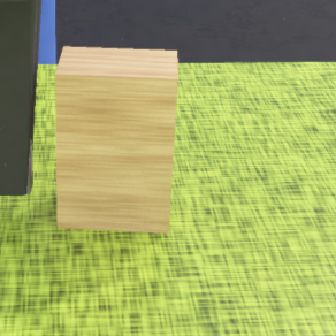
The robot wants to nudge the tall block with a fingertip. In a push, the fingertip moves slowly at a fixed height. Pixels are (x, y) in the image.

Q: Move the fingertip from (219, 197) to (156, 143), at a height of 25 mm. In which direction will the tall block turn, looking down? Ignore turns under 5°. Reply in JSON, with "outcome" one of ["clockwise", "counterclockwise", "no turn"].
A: {"outcome": "counterclockwise"}
